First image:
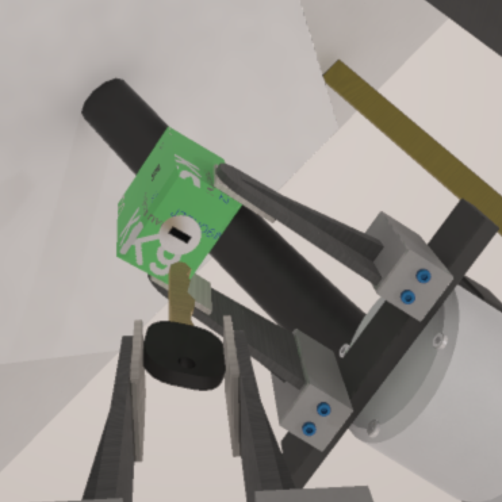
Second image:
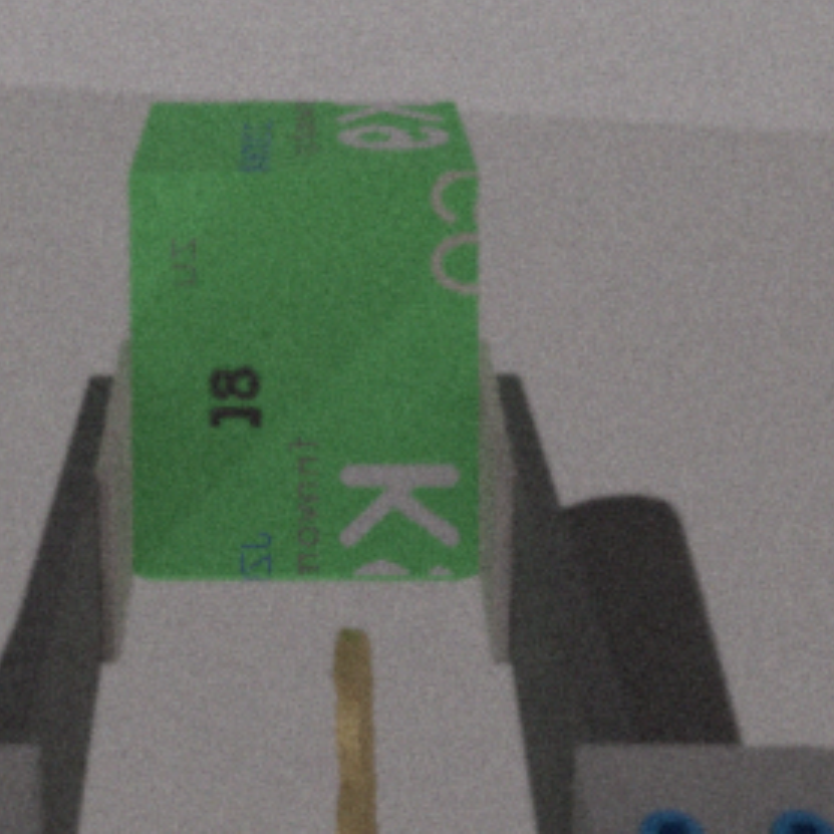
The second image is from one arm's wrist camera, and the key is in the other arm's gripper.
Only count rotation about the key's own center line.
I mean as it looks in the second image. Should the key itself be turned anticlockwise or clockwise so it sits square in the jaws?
clockwise
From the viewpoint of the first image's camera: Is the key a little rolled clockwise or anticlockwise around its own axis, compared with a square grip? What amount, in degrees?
16° clockwise
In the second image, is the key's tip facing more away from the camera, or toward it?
toward
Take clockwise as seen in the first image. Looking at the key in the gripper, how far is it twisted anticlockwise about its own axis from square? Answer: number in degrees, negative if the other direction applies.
-16
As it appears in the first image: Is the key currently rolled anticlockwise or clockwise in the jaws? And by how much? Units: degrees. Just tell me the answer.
16° clockwise
